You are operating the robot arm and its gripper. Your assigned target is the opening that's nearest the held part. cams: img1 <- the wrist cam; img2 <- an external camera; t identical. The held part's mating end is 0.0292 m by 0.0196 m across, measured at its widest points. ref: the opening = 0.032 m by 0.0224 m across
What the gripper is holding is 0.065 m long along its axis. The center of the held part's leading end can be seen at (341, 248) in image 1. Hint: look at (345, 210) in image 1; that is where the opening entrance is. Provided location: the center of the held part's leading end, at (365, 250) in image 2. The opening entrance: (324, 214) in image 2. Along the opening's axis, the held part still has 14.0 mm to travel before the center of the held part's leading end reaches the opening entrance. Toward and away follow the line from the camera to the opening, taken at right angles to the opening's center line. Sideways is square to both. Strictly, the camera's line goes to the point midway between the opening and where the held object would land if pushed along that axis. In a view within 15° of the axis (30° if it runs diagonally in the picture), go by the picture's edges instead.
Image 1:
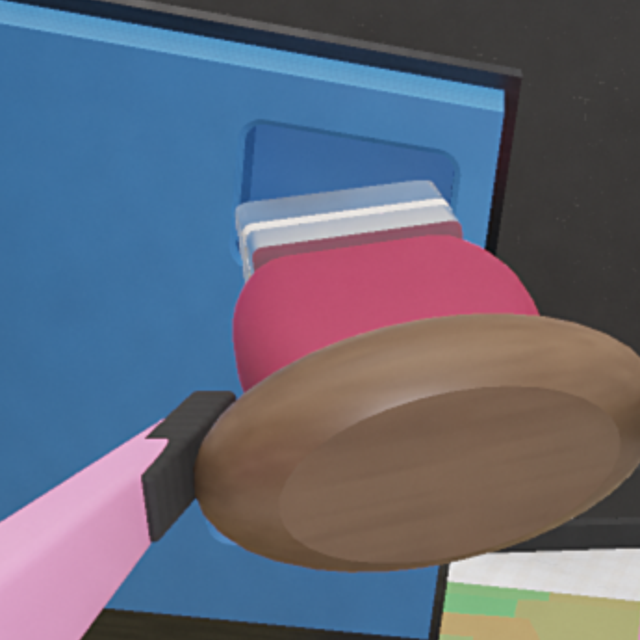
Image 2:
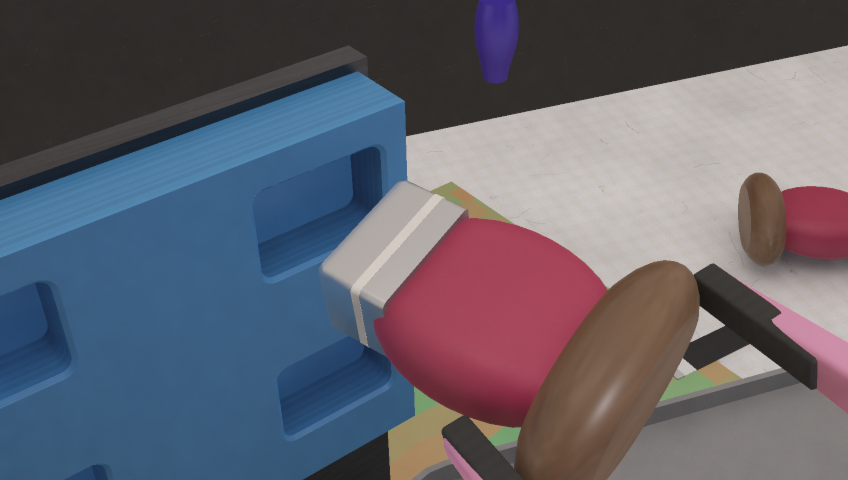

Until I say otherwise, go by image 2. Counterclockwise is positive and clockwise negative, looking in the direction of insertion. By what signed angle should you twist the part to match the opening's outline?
-12°
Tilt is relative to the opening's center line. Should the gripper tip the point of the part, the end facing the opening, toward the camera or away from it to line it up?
Away from it
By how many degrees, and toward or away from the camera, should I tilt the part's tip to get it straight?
15 degrees, away from the camera.
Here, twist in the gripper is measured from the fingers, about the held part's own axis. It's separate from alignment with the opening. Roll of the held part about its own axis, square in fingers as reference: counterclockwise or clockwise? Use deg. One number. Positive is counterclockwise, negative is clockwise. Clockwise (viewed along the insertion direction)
-2
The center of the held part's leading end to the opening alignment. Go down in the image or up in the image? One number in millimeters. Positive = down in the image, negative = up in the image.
-1
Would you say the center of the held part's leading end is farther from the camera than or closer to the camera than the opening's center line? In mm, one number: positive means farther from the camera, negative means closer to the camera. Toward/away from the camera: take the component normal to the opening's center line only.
2
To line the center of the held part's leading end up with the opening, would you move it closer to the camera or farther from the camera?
closer
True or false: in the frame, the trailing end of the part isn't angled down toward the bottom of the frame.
True
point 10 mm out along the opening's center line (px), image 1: (339, 227)
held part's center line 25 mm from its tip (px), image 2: (465, 303)
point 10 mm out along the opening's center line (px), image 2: (350, 235)
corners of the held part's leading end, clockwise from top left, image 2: (400, 178), (407, 235), (329, 322), (317, 268)
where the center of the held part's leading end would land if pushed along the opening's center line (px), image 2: (328, 220)
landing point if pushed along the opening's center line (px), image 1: (349, 223)
